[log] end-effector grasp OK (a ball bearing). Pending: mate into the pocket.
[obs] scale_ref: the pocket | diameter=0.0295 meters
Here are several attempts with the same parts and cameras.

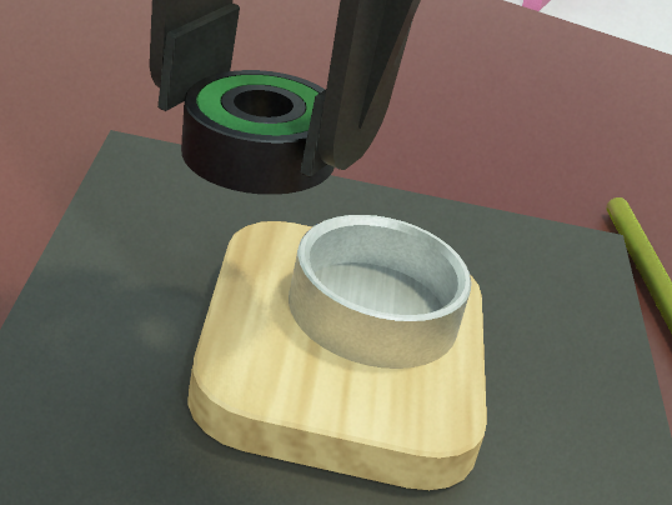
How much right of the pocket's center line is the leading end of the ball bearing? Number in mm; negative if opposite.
-27.9
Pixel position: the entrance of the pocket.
(384, 263)
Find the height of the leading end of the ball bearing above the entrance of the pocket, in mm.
18.5

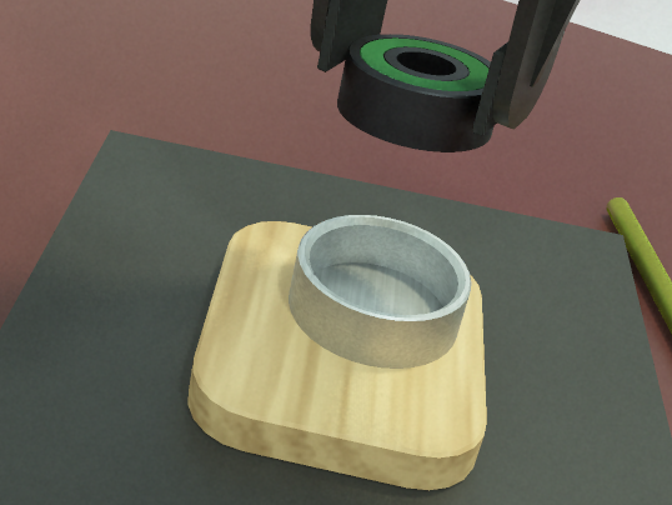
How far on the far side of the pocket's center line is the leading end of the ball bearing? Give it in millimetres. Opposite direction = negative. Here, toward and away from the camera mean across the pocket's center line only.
5.6
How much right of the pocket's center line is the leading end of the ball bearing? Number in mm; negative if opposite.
-1.3
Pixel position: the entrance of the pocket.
(384, 263)
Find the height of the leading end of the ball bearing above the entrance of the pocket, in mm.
29.7

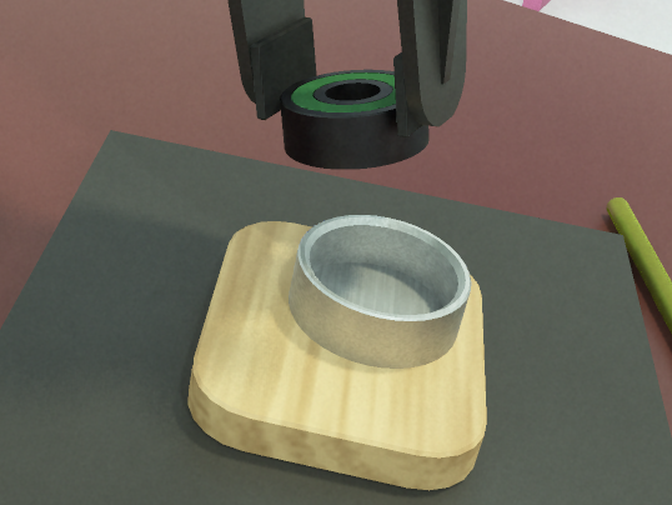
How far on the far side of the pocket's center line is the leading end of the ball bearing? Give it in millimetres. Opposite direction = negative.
17.1
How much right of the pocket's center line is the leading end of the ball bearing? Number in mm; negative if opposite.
-10.9
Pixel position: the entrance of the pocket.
(384, 263)
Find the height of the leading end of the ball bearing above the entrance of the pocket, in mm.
15.5

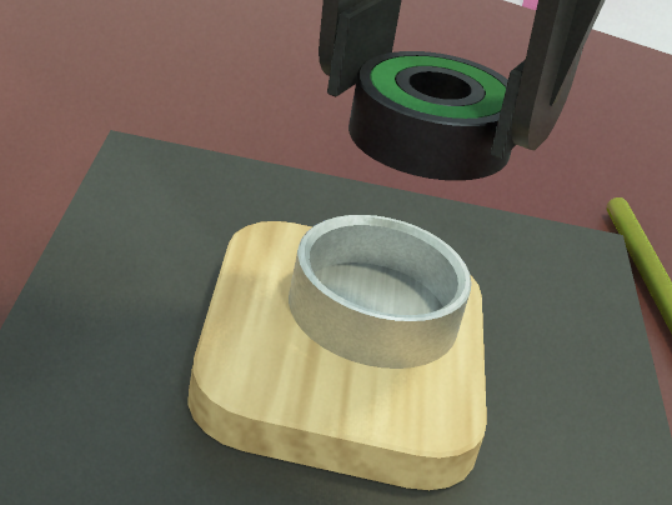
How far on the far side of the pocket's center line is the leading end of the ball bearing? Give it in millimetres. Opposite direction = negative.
-2.4
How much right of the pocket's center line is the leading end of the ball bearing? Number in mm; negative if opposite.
2.3
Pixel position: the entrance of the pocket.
(384, 263)
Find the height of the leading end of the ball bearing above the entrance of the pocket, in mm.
30.1

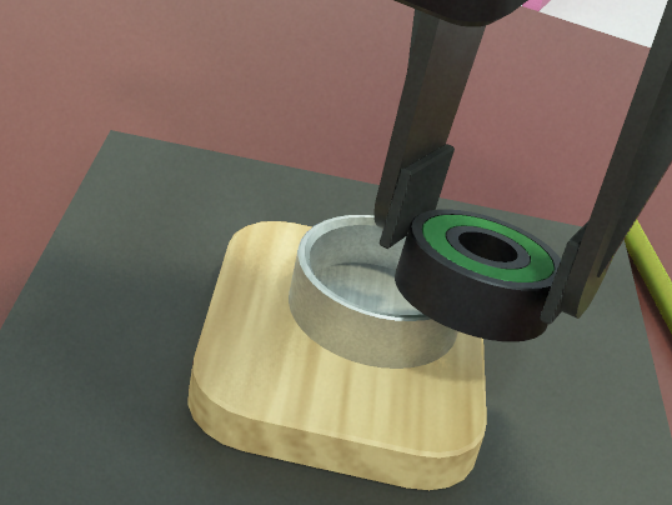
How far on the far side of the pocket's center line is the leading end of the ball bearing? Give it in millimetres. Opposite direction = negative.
-7.1
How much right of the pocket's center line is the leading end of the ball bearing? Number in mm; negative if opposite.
17.2
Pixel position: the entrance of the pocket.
(384, 263)
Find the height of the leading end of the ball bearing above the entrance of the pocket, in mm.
2.8
